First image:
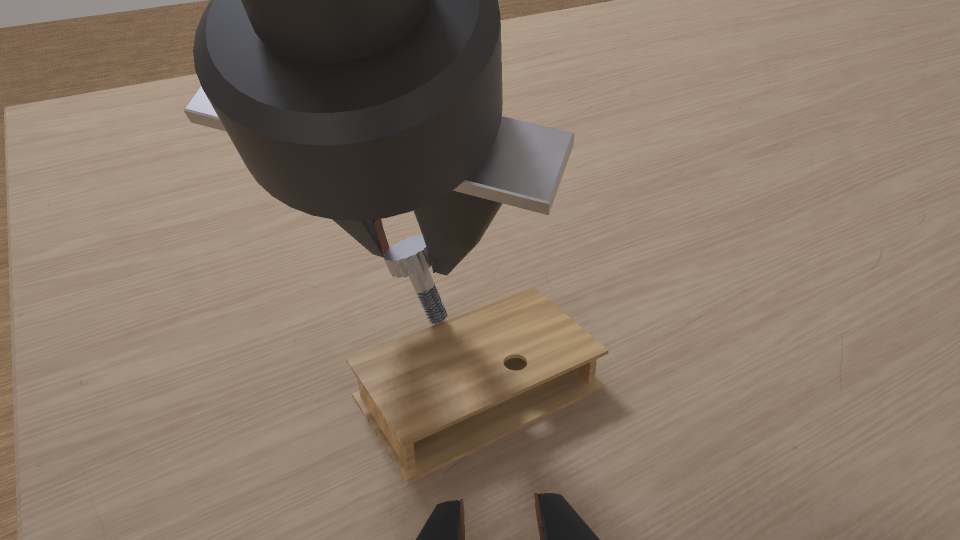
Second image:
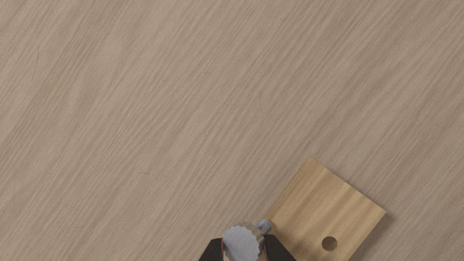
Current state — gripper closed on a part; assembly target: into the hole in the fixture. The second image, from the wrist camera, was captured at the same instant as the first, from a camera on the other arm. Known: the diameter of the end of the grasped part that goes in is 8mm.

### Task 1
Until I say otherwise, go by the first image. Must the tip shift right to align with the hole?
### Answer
yes
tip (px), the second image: [265, 226]
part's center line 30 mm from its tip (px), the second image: [242, 245]
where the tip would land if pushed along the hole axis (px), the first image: [438, 324]
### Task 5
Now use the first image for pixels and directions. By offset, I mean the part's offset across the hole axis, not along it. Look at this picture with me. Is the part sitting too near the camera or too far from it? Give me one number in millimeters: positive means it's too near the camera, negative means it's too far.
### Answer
-22.6 mm
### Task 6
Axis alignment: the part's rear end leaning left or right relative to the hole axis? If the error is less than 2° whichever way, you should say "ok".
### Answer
left
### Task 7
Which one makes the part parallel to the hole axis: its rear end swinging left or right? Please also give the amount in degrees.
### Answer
right, 18°
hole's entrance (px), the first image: [515, 362]
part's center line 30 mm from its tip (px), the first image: [409, 251]
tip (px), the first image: [438, 318]
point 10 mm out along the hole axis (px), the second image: [333, 251]
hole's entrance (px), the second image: [329, 244]
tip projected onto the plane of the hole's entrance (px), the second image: [265, 224]
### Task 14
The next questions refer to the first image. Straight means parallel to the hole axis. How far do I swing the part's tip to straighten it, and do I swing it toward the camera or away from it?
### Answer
8°, away from the camera
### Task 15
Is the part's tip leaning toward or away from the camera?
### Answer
It's leaning toward the camera.
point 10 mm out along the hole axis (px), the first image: [515, 340]
